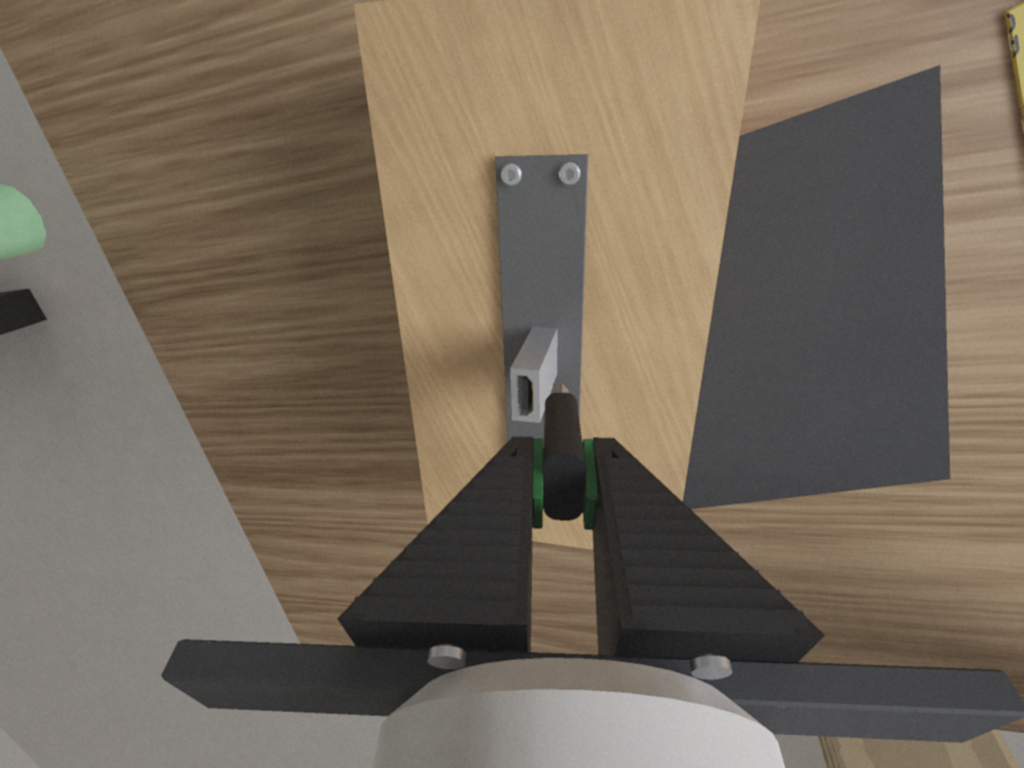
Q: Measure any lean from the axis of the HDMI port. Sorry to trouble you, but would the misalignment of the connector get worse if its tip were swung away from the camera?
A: Yes

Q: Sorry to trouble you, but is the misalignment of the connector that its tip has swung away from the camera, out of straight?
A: Yes

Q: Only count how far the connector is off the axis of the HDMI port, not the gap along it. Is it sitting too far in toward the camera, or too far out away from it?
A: Too far in toward the camera

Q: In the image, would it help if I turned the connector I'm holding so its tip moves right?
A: Yes

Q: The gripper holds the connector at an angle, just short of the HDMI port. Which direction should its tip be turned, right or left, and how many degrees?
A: Right, 7 degrees

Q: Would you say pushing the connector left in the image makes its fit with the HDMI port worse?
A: No
